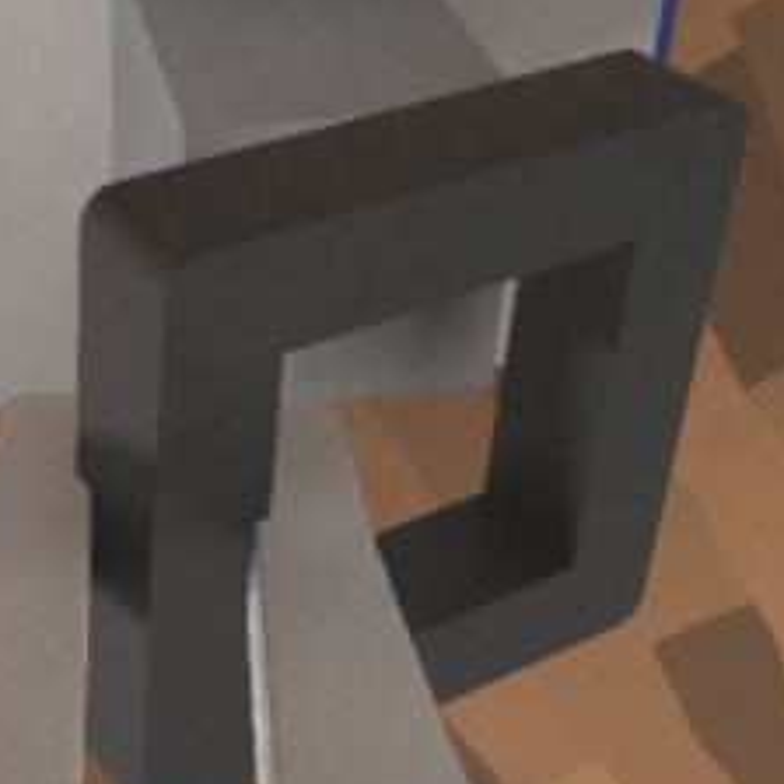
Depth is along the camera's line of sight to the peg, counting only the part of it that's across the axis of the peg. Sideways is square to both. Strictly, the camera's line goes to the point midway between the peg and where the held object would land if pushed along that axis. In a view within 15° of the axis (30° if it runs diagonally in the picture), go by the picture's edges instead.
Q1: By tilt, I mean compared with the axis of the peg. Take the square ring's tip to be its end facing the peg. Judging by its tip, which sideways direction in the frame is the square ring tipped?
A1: Left
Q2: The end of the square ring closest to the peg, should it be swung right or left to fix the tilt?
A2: It should be swung right.
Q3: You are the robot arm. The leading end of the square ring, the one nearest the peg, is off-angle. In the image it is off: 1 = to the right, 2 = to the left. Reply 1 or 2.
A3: 2
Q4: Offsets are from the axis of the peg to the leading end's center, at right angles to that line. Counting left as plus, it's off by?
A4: 3.1 mm
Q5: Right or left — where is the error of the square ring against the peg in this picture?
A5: Left
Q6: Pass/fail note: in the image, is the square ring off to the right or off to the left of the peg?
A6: Off to the left
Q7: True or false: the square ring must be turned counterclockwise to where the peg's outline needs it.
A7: True
